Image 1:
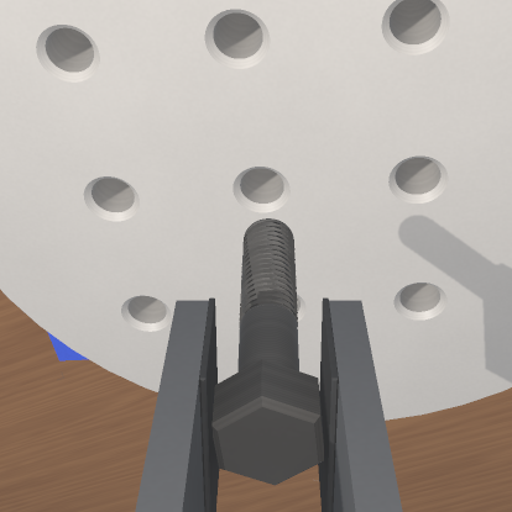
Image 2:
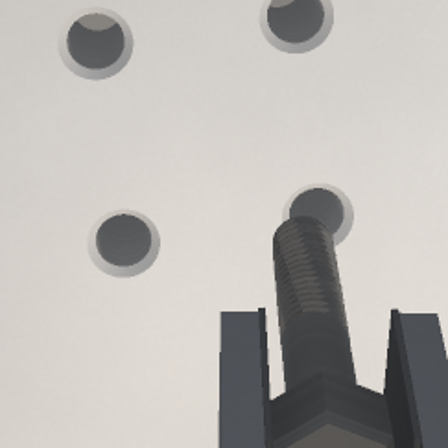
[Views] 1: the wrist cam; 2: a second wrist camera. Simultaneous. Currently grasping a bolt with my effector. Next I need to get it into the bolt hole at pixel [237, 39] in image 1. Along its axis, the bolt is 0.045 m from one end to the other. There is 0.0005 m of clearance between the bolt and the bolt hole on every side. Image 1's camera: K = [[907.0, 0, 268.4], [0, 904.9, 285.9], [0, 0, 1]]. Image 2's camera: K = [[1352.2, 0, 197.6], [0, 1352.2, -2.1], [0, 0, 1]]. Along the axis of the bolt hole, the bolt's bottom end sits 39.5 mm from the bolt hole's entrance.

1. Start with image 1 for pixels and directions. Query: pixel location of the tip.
[268, 239]

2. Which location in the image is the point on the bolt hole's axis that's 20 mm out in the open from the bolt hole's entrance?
[226, 99]

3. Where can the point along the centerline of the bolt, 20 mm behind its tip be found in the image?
[268, 317]

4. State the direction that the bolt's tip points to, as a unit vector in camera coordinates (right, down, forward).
[0.00, -0.58, 0.82]

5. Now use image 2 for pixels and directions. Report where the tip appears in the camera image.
[302, 241]

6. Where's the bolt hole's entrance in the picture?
[317, 217]

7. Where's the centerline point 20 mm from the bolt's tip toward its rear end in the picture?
[313, 331]

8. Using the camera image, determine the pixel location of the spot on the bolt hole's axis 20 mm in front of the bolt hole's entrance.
[338, 269]

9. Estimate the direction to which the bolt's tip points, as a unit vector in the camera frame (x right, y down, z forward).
[0.01, -0.35, 0.94]

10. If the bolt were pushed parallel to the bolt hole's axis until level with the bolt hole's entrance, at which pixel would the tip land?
[268, 142]

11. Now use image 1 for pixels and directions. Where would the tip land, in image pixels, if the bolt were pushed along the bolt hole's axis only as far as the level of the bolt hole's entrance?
[282, 103]

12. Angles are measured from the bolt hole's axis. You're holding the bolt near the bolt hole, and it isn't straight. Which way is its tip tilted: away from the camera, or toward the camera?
away

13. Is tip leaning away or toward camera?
away

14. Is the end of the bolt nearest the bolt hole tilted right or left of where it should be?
left

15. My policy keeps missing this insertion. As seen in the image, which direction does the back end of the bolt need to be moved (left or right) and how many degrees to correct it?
Left, 3 degrees

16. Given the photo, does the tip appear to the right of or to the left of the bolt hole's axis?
Right

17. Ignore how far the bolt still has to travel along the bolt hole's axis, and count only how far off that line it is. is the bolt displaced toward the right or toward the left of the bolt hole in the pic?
toward the right

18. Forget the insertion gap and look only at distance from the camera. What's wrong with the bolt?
Too far from the camera.

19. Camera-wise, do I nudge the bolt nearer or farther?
nearer

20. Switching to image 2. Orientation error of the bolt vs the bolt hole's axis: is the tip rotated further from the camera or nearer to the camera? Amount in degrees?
Nearer, 6 degrees
